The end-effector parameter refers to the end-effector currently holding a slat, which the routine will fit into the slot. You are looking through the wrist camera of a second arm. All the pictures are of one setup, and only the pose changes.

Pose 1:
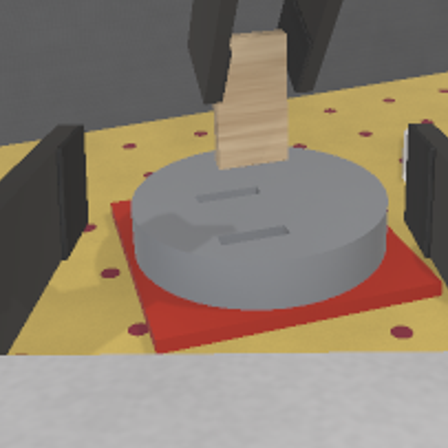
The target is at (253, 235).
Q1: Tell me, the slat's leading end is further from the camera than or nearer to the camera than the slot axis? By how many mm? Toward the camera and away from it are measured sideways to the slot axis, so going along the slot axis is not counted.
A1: 0.0 mm

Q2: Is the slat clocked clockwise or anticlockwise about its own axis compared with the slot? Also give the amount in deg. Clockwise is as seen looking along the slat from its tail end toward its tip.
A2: 0 degrees

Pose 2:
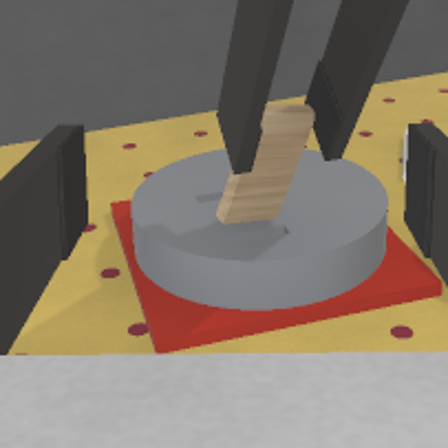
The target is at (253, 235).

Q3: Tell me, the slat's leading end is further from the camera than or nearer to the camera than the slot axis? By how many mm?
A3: 3.9 mm further

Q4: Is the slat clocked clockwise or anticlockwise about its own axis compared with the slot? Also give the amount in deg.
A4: 18 degrees anticlockwise

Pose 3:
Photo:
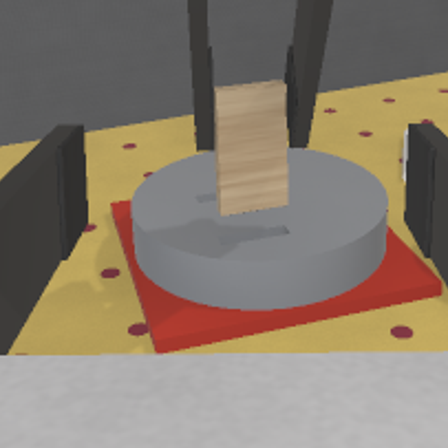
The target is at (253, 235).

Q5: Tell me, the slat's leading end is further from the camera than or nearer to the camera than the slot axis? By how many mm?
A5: 0.2 mm nearer

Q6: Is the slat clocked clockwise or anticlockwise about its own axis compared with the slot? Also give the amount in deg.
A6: 0 degrees

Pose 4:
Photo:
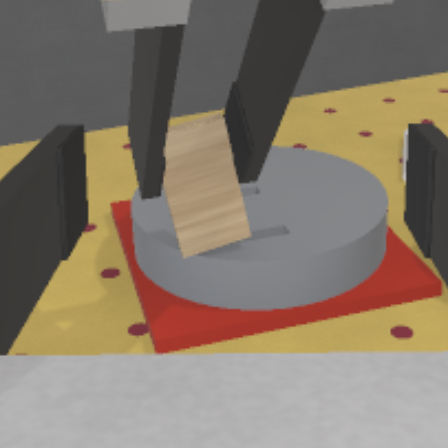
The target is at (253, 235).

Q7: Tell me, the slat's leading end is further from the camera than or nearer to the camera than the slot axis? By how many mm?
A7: 8.5 mm nearer

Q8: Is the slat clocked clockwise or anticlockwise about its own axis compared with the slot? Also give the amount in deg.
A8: 1 degree clockwise

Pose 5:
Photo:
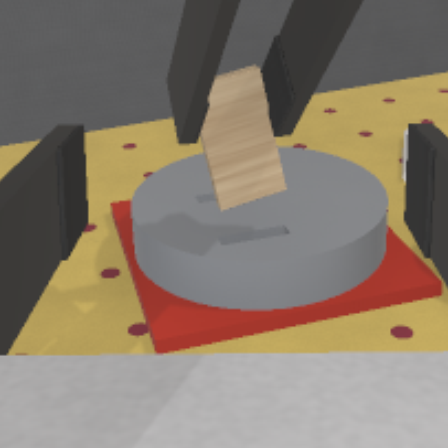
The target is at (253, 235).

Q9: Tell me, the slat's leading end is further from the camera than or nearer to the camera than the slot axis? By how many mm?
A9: 0.2 mm nearer

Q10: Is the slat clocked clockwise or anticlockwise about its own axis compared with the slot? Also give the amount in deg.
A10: 0 degrees
